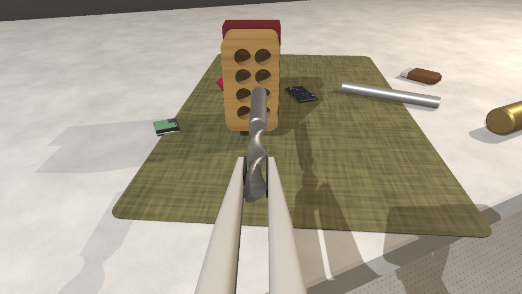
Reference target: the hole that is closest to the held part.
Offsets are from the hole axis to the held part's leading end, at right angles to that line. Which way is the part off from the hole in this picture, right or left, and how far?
Left, 3 mm
